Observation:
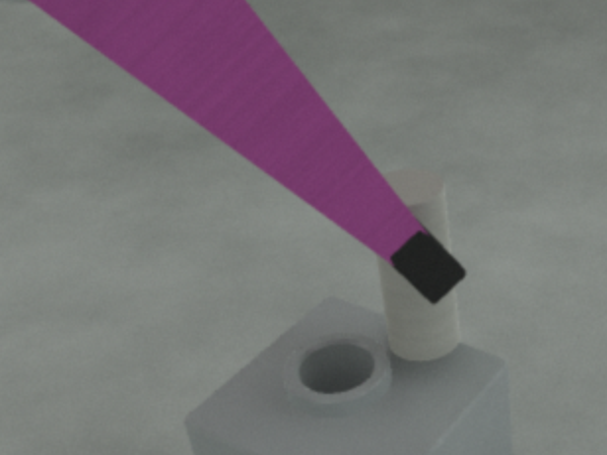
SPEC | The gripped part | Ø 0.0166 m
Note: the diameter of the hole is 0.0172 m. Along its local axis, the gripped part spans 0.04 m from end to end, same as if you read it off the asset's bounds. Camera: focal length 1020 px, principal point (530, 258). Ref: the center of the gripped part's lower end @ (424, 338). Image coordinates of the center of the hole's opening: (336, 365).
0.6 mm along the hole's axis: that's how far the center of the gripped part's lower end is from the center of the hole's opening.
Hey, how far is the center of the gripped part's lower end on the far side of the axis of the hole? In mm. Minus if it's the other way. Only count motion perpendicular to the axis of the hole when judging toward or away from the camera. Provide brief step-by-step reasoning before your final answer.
Lower end at (424, 338), hole at (336, 365)
Gap along the axis ≈ 0.6 mm
Pushed straight in, it lands at (424, 340)
Its miss has a component of 11.2 px further from the camera
Scale that way ≈ 2.8 px/mm
Offset = 11.2 / 2.8 = 4.0 mm
=> 4.0
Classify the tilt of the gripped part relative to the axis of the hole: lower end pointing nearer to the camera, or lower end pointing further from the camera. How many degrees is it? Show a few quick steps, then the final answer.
If it were straight, the gripped part would be seen about 50° from end-on
It's seen about 53° from end-on
Its rear end leans 53 - 50 = 3° further from the camera, so its lower end points nearer to the camera
=> nearer, 3°
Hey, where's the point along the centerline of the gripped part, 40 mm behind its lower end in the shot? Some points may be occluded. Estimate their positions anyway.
(405, 188)
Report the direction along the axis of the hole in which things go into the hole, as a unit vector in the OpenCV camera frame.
[0.02, 0.81, 0.58]
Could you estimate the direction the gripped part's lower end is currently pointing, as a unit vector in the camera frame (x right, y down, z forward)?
[0.05, 0.84, 0.54]
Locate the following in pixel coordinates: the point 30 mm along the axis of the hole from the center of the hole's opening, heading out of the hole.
(317, 258)
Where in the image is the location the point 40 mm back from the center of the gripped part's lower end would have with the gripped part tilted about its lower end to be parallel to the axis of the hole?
(409, 192)
